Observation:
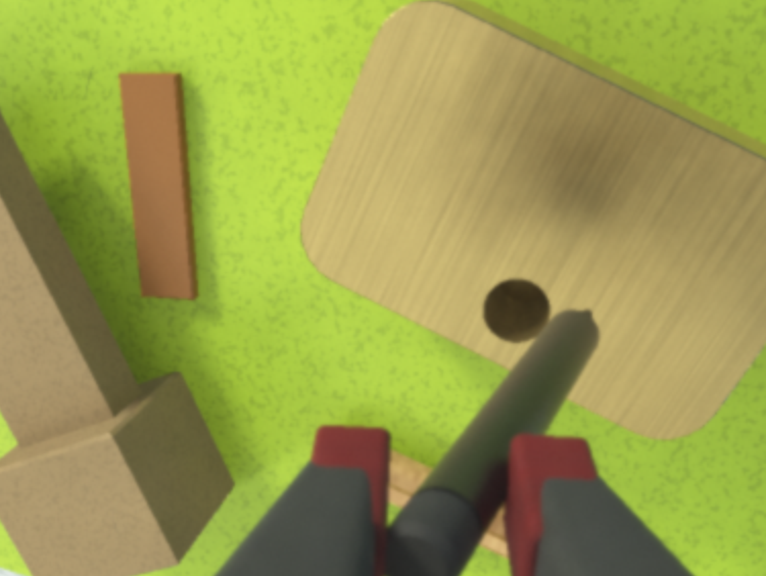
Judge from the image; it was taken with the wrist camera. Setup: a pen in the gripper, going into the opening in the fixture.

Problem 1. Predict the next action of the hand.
Swing the pen's tail end 10 deg right, pivoting on its leading end. Shift the pen 14 mm left and 11 mm away from the camera. Then push it straight in.
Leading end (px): (588, 311)
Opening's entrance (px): (516, 311)
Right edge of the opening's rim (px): (550, 315)
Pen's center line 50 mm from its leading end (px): (517, 414)
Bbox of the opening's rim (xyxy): [482, 278, 550, 342]
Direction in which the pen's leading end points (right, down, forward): [0.41, -0.38, 0.83]
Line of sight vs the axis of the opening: 18 deg
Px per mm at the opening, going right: 4.7
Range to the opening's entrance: 21.0 cm
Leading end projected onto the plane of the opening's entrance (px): (590, 267)
